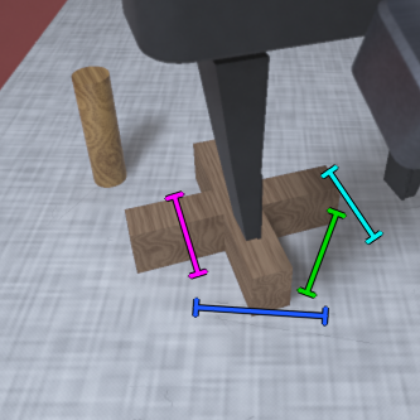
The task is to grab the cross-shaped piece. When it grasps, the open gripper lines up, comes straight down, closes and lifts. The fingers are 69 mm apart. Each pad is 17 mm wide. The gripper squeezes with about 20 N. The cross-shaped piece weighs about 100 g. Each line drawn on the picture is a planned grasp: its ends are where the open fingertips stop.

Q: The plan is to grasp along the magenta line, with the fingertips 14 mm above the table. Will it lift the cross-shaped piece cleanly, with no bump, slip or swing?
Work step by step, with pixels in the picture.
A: Open fingertips: [174, 196] and [198, 273]
Way in: clear.
The fingers overlap it by 18 mm from their tips.
Width at the pads: 23 mm
Once gripped, the pads press on it head-on.
Weight: about 100 g
Center of mass: [236, 216], 33 mm horizontally from the middle of where it's gripped
The pads can hold that.
Answer: Yes.
